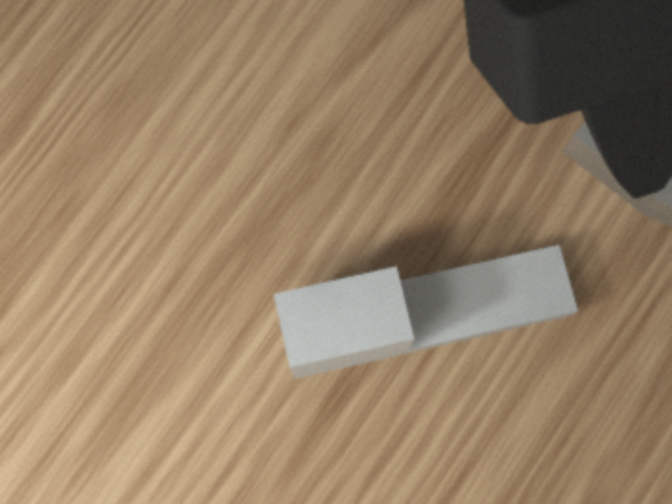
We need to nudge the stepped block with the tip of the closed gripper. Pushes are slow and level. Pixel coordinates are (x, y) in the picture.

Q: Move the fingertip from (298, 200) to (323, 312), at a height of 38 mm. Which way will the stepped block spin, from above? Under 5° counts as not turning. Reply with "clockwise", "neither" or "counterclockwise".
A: counterclockwise
